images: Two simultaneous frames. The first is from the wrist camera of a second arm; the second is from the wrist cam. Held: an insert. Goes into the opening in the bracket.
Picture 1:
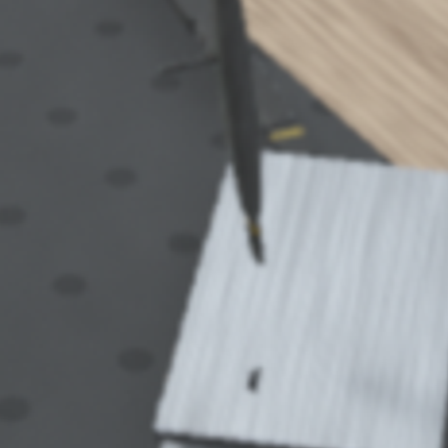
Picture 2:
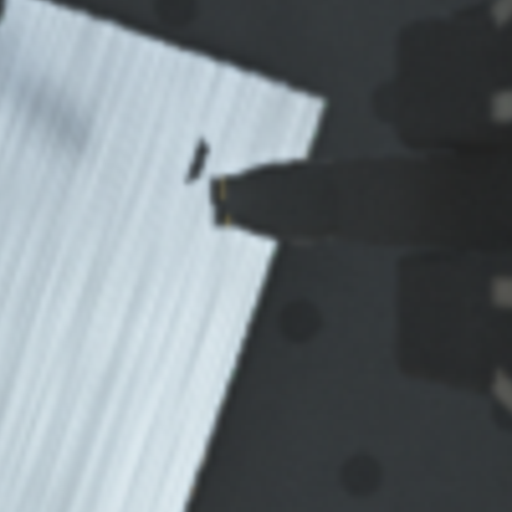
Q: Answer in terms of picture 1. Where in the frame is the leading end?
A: x=256, y=256
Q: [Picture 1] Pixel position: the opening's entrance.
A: x=253, y=379
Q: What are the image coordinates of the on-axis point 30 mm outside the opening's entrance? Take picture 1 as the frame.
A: x=255, y=217
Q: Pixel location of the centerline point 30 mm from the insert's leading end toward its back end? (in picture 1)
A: x=236, y=81
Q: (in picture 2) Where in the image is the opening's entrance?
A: x=199, y=161
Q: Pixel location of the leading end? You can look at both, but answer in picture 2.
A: x=215, y=201
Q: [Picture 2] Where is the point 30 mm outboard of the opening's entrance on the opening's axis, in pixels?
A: x=240, y=161
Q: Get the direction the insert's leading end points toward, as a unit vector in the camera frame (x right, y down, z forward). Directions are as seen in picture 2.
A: [-0.21, 0.00, 0.98]
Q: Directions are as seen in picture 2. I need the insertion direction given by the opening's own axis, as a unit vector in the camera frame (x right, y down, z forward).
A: [-0.11, -0.03, 0.99]
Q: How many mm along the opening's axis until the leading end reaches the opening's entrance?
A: 19.6 mm
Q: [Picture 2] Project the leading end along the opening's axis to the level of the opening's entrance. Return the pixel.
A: x=190, y=197
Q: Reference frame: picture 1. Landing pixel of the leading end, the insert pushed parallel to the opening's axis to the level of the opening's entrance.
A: x=255, y=359
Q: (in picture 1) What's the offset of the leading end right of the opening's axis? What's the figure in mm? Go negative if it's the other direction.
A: +0.2
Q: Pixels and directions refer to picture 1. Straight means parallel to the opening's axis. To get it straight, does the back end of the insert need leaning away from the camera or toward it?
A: Away from the camera
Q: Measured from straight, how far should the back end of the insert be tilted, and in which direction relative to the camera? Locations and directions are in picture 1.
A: 3°, away from the camera
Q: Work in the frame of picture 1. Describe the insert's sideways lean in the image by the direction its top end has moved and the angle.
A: Left, 6°
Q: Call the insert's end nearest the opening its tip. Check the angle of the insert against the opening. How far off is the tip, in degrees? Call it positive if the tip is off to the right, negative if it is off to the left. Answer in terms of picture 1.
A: +6°
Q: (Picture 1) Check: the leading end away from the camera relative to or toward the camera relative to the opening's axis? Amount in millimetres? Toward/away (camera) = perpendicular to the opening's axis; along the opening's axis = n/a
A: Away, 4.7 mm
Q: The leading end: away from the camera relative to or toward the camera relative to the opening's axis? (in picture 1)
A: Away
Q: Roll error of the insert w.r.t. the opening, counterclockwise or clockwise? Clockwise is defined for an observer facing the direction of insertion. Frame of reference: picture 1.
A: Counterclockwise
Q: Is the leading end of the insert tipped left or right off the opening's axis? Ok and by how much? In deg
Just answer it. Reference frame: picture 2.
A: Left, 6 deg
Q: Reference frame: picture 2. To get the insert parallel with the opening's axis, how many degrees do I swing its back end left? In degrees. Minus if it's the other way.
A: +6
